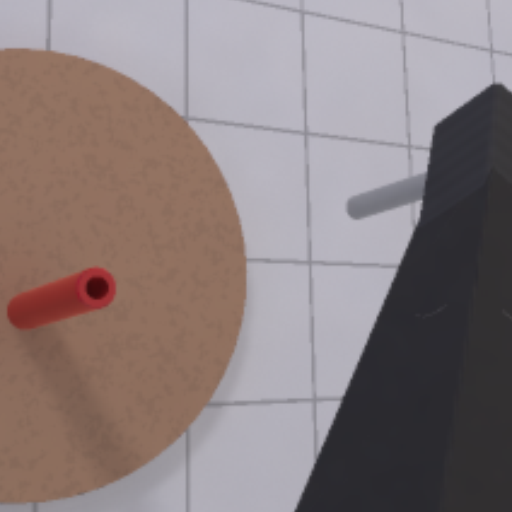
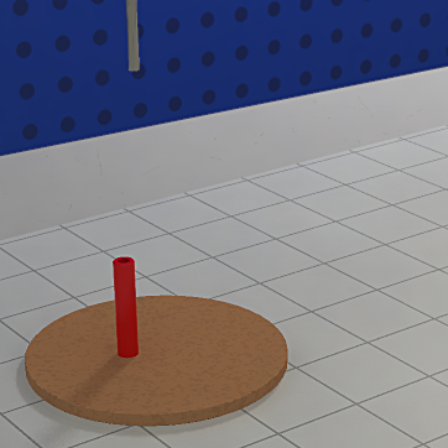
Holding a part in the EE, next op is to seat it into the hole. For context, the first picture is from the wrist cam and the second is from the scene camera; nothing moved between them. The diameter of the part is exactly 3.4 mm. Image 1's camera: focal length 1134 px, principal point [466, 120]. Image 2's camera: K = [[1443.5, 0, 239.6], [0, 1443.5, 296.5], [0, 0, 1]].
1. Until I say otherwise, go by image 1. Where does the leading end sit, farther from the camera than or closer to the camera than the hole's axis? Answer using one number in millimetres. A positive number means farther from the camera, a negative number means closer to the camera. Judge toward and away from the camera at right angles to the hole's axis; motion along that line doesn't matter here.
9
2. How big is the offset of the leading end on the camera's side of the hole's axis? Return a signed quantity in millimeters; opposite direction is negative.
-9
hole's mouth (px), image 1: [97, 287]
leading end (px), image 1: [354, 208]
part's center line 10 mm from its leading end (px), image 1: [397, 194]
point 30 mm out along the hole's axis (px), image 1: [172, 263]
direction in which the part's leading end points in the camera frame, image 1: [-0.64, 0.24, 0.73]
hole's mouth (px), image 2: [123, 260]
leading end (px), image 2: [134, 70]
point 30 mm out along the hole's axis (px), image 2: [119, 178]
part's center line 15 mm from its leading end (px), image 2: [132, 24]
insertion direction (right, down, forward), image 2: [0.01, 0.91, 0.42]
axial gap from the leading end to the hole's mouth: 69 mm
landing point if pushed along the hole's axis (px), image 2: [142, 266]
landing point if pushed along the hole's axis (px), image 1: [142, 276]
